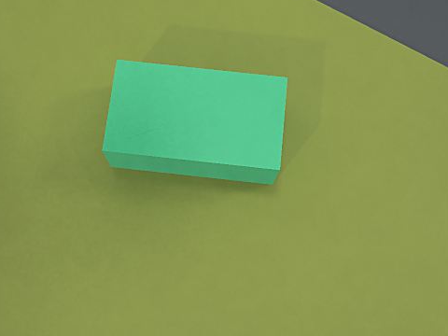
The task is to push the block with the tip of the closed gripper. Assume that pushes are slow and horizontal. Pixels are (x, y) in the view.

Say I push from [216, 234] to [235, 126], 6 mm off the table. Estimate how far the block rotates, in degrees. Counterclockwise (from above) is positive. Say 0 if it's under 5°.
34
